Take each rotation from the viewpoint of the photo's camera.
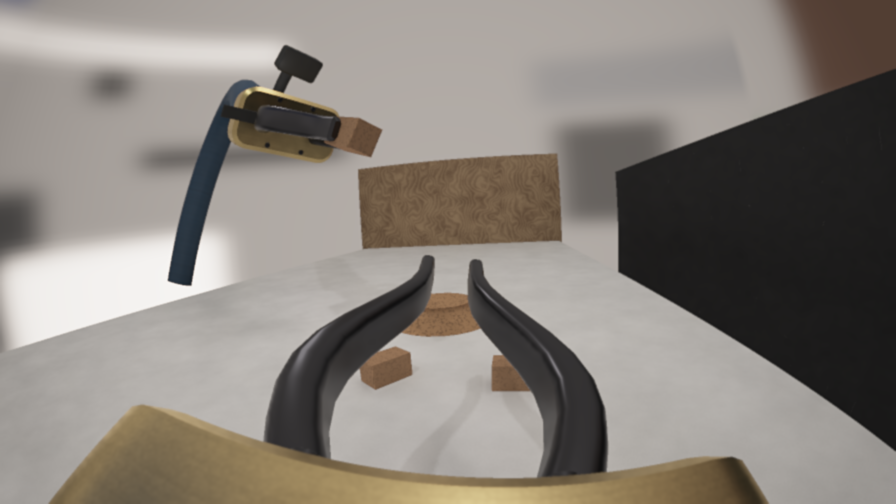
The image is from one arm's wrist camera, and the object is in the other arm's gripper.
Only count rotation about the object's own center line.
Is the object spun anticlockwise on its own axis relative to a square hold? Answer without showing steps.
No
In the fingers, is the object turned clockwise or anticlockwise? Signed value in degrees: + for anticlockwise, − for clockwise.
-7
